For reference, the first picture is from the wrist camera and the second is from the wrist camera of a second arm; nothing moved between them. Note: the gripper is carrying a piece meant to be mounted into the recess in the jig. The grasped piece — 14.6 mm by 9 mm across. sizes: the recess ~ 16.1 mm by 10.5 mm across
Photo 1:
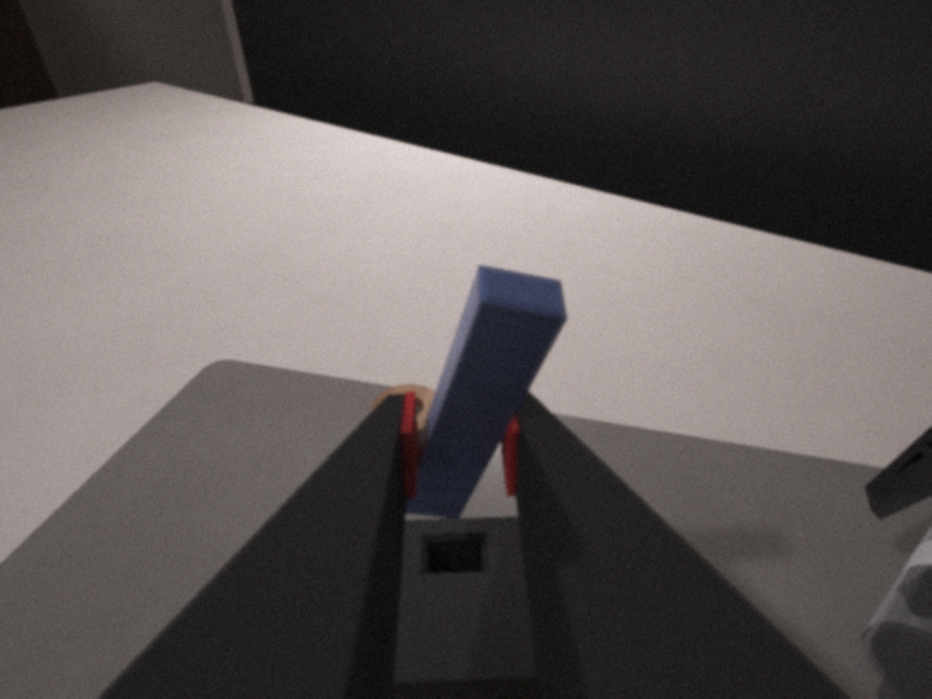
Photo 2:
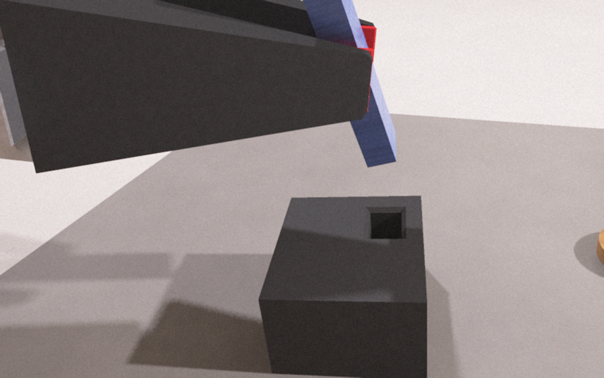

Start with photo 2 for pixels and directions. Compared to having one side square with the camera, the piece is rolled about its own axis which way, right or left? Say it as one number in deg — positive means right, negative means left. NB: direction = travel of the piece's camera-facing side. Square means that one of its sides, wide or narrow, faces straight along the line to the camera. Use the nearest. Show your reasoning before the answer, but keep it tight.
Across its lower end, its midline runs from (371, 153) to (393, 148)
Square to the camera, that would run from (371, 155) to (393, 147)
So it's rolled about 12° left
Answer: -12
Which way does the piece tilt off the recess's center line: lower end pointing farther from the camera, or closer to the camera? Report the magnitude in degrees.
farther, 14°
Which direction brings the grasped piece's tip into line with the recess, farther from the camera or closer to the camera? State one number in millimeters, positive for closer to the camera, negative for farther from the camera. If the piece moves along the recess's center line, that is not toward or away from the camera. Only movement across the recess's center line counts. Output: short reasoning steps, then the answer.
Photo 2: lower end at (382, 151), recess at (385, 222)
Photo 1: lower end at (430, 501), recess at (454, 553)
Let g be the gap along the axis, d the offset away from photo 2's camera, and s the offset to the right in photo 2
s ≈ 0.1 mm
In photo 2 it looks 22.4 mm out along the axis: 0.84 g + 0.55 d = 22.4
In photo 1 it looks -5.5 mm across the axis (right is positive): -1.0 d - 0.01 s = -5.5
Solving: g = 23.1 mm, d = 5.5 mm
Answer: 5.5
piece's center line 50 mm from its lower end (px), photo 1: (480, 387)
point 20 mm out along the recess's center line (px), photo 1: (452, 508)
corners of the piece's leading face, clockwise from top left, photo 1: (407, 486), (454, 491), (454, 517), (405, 511)
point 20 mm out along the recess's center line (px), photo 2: (382, 168)
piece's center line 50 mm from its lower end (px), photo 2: (332, 10)
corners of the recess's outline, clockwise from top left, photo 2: (370, 209), (401, 208), (401, 236), (367, 236)
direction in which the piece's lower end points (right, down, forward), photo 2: [0.35, 0.69, 0.63]
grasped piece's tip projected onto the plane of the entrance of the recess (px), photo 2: (385, 213)
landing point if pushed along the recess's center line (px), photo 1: (435, 554)
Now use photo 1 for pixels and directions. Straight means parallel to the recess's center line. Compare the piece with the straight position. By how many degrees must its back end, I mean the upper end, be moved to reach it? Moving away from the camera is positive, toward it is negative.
+14°
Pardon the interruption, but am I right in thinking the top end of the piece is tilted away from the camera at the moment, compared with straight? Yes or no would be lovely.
No
